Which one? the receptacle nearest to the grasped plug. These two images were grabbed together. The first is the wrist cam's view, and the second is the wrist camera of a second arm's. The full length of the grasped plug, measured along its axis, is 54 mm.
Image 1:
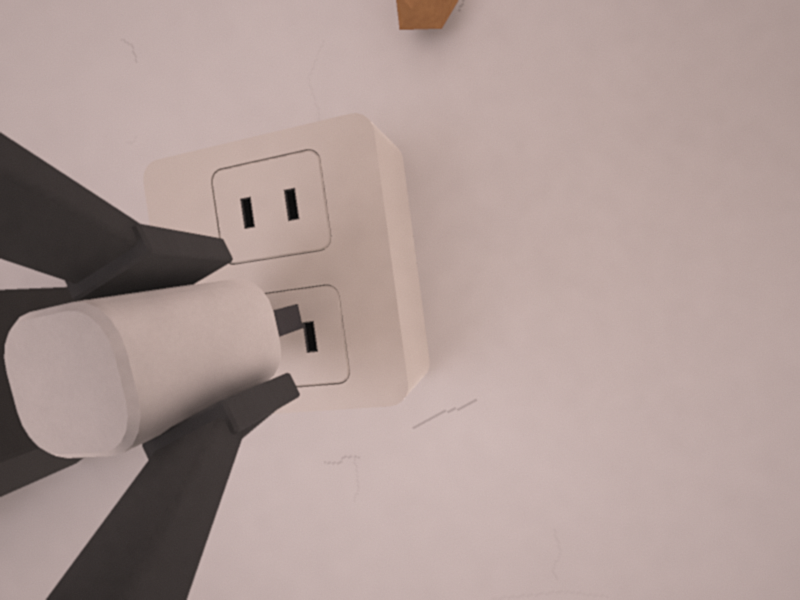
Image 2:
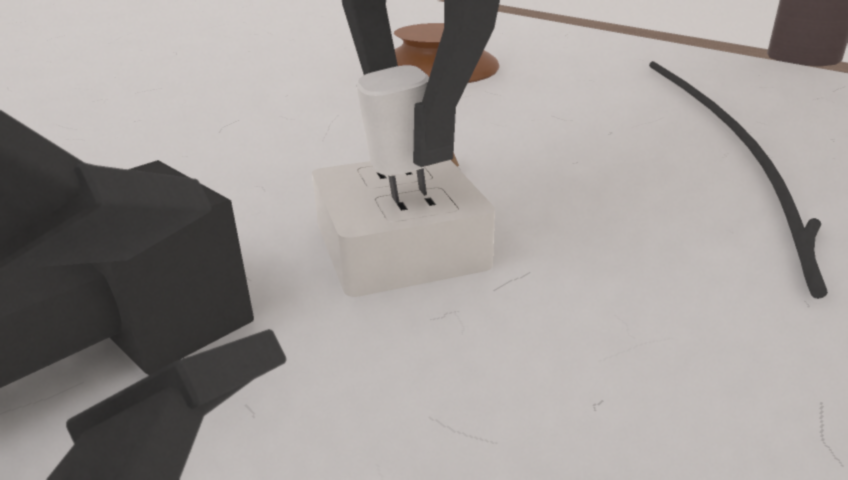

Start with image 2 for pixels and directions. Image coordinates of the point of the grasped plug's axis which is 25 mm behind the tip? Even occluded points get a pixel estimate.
(401, 145)
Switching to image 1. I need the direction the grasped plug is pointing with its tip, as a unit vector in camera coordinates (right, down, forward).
[0.35, -0.14, 0.93]
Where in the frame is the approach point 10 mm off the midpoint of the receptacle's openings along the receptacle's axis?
(267, 345)
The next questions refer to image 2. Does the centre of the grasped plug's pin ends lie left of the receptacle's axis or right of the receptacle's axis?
left
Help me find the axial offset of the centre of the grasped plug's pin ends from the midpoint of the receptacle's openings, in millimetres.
1.1
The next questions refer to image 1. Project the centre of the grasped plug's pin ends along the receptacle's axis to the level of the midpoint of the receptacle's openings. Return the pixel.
(280, 319)
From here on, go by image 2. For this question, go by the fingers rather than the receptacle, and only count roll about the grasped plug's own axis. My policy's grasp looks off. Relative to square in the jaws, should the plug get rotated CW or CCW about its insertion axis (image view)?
CCW
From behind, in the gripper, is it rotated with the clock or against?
with
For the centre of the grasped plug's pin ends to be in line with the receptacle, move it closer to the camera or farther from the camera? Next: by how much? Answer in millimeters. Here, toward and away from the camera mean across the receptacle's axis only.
4.9 mm closer
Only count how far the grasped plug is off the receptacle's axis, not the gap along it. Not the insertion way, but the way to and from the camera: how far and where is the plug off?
4.9 mm too far from the camera
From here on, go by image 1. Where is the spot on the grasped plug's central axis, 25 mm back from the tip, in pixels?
(206, 341)
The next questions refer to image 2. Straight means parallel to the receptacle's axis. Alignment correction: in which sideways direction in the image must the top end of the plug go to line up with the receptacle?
Right
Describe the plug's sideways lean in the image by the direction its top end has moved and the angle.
Left, 6°
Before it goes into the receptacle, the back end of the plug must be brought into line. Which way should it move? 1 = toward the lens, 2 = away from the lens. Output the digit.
2
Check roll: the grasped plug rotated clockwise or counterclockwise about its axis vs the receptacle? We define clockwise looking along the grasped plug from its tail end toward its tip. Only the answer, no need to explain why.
counterclockwise
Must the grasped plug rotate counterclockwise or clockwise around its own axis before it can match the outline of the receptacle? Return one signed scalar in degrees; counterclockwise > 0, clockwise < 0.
-3
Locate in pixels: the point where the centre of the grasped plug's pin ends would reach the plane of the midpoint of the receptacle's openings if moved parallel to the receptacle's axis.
(409, 199)
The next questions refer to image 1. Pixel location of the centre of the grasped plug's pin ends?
(278, 319)
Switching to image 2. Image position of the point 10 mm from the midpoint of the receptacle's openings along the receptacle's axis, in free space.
(415, 182)
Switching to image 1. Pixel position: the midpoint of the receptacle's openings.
(287, 339)
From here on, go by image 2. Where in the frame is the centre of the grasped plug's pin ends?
(409, 196)
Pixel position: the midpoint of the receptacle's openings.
(416, 203)
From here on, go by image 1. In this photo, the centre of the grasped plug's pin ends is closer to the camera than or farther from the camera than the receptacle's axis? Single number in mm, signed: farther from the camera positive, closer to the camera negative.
0.6
